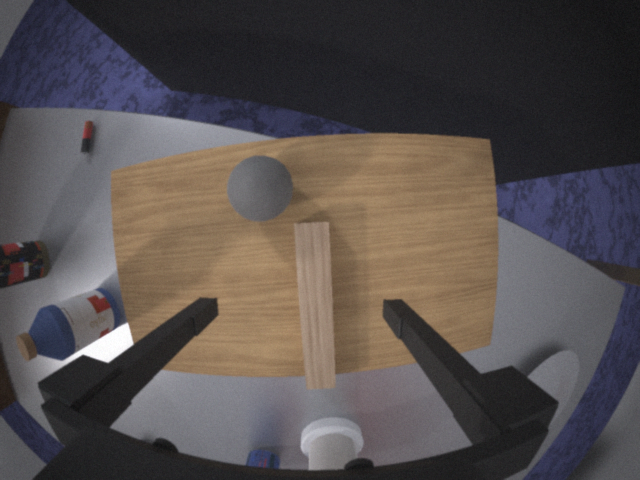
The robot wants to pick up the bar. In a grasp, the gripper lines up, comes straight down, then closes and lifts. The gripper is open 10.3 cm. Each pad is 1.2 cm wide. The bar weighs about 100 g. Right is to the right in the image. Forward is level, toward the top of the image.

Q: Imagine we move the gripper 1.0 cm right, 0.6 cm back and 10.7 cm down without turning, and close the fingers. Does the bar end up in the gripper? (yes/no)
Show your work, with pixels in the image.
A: Open fingertips: [265, 278] and [366, 278]
Their height above the table: 2.9 cm
Way in: clear.
Between the pads: nothing. They close 0.4 cm short of it.
Answer: no

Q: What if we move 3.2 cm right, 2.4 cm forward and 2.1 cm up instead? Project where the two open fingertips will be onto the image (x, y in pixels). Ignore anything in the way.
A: [257, 278] and [448, 275]

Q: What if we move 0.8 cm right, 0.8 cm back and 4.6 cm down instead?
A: [248, 297] and [377, 297]

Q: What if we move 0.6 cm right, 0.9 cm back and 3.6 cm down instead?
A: [242, 303] and [378, 303]

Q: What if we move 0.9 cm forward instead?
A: [216, 293] and [383, 294]

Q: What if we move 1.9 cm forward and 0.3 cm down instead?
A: [217, 275] and [383, 276]

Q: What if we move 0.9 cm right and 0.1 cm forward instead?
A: [230, 305] and [396, 306]

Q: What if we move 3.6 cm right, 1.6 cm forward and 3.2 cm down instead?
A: [279, 272] and [418, 271]

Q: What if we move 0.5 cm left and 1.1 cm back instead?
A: [212, 321] and [373, 324]
